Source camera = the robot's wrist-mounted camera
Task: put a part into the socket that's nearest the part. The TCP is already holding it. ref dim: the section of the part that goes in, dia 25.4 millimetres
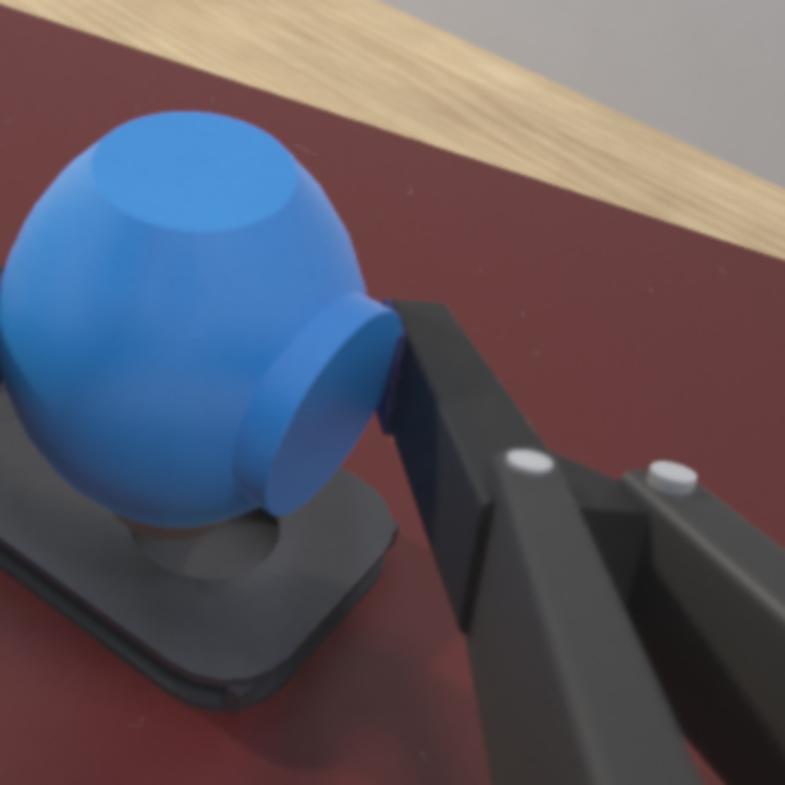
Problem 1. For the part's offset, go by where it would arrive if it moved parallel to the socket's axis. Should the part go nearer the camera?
No
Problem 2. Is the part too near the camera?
Yes
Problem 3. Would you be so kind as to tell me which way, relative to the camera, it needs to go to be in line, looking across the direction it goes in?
Away from the camera
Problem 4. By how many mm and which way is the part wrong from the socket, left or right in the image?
6.7 mm left
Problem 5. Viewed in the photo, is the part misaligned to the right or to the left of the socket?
Left
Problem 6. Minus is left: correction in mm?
6.7 mm
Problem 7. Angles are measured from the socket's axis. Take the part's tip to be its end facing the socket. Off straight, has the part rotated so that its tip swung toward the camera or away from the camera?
Away from the camera
